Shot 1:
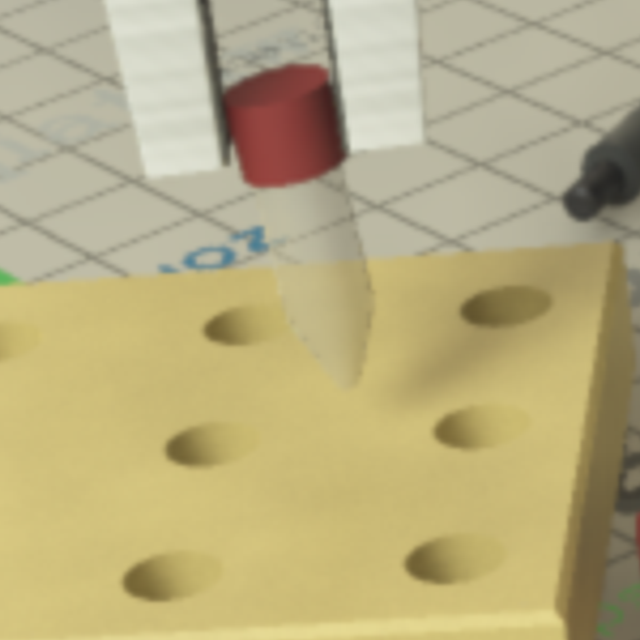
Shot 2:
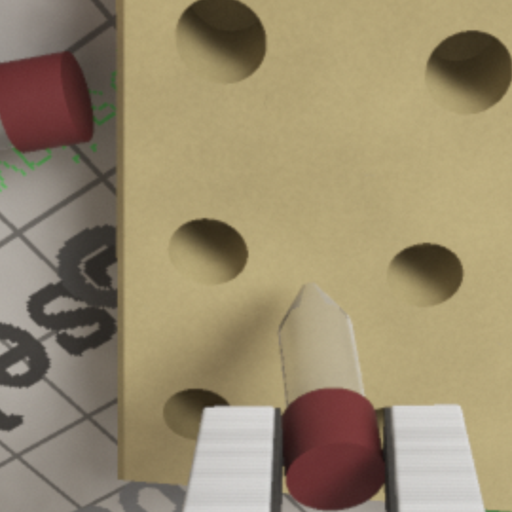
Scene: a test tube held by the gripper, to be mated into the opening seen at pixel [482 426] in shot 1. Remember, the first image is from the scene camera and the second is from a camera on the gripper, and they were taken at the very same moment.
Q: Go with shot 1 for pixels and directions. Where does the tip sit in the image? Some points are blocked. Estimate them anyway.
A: [349, 385]
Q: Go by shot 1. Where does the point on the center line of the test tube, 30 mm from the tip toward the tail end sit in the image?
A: [292, 156]
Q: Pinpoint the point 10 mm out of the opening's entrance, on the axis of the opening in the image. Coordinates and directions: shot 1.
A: [472, 352]
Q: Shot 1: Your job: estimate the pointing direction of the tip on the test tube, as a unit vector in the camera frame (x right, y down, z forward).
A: [0.22, 0.81, 0.55]
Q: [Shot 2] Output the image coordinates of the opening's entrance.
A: [208, 252]
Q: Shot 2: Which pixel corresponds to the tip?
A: [309, 289]
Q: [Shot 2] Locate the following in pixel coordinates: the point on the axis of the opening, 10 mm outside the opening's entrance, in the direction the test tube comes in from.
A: [203, 290]
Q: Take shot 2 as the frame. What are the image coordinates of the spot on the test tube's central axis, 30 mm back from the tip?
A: [329, 429]
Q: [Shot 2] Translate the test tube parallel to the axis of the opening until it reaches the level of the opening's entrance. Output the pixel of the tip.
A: [309, 263]
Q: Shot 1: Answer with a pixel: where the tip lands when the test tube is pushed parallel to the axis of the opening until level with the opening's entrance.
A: [356, 434]
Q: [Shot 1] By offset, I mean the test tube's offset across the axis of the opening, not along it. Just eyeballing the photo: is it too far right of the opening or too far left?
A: It's too far left.
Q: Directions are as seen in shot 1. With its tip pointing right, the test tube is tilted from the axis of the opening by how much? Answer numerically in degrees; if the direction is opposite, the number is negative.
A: 5
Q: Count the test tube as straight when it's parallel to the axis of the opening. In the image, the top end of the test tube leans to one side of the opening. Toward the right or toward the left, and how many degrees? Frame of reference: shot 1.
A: Toward the left, 5°
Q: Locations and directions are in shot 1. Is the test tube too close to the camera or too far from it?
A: Too far
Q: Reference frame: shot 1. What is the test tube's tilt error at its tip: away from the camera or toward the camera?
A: The tip is off by 3° toward the camera.
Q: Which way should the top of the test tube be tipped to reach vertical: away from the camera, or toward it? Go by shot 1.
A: toward
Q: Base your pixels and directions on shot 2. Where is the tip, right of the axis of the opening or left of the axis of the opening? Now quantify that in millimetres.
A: Right, 15.8 mm
